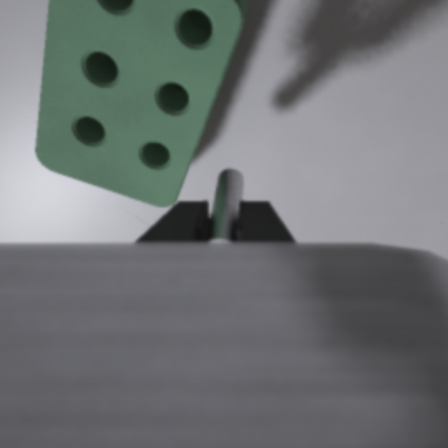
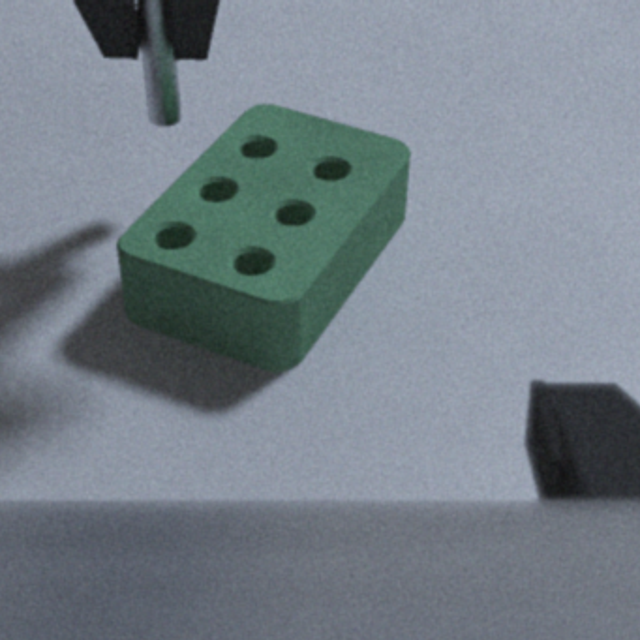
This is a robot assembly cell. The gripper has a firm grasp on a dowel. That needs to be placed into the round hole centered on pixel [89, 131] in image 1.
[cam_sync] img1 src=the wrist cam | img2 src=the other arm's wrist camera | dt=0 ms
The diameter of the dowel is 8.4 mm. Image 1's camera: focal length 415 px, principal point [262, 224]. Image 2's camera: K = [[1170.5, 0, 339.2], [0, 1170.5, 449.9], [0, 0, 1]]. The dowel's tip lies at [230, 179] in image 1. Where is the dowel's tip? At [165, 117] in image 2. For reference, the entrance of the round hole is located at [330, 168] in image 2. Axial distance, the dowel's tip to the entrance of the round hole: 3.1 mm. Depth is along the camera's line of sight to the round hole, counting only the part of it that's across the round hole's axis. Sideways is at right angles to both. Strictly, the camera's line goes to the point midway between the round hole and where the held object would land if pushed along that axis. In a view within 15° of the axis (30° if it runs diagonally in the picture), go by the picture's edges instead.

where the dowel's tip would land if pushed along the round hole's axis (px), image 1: [231, 174]
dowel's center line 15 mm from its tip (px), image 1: [226, 208]
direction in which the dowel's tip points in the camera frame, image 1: [0.02, -0.64, 0.77]
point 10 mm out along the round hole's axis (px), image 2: [331, 132]

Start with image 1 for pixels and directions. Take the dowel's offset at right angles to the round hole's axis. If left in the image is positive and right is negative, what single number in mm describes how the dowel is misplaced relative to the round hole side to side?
-44.0 mm

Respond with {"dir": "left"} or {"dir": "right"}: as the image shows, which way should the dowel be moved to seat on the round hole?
{"dir": "left"}
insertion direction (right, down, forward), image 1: [0.02, -0.64, 0.77]
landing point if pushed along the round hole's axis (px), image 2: [166, 128]
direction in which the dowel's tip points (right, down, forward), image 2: [-0.03, 0.68, 0.73]
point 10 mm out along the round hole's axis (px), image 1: [77, 148]
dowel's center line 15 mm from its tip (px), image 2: [159, 62]

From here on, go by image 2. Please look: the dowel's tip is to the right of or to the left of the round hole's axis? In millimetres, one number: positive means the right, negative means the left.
-40.2

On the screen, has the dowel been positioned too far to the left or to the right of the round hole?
It has been positioned too far to the left.
